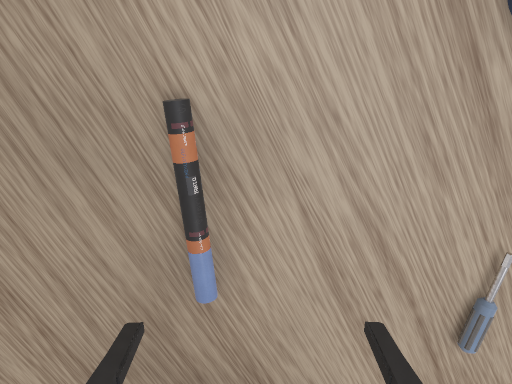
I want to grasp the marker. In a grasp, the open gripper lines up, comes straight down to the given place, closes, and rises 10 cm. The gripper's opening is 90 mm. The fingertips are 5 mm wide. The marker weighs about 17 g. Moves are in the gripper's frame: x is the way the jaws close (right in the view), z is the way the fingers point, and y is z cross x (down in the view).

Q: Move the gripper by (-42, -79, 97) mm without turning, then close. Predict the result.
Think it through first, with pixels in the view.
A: Open fingertips: (109, 104) and (260, 104)
Their height above the table: 8 mm
Way in: clear.
The fingers overlap it by 8 mm from their tips.
Width at the pads: 15 mm
Once gripped, the pads press on it about 5° from head-on.
Weight: about 17 g
Center of mass: (193, 208), 68 mm horizontally from the middle of where it's gripped
The pads can hold that.
Answer: It's held firmly, and lifts cleanly.

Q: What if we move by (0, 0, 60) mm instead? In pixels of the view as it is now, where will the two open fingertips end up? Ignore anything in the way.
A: (176, 251) and (332, 251)

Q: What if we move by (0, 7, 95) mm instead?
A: (188, 235) and (320, 235)
